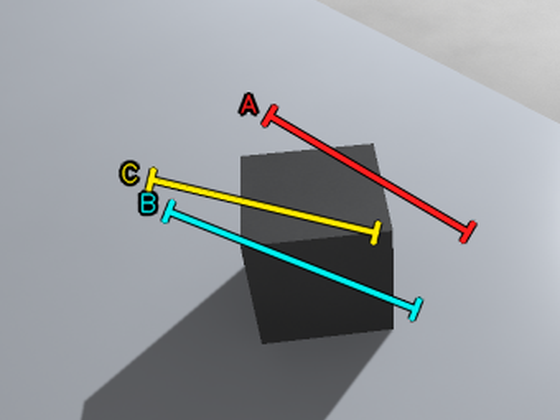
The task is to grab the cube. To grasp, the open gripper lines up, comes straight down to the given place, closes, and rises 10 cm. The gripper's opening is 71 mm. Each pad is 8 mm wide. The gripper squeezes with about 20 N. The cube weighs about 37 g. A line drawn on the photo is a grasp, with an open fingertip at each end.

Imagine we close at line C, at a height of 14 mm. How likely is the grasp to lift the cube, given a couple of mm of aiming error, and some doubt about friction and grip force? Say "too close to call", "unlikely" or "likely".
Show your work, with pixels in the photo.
Open fingertips: [151, 179] and [375, 232]
Way in: a finger hits the cube at [378, 166].
Answer: unlikely
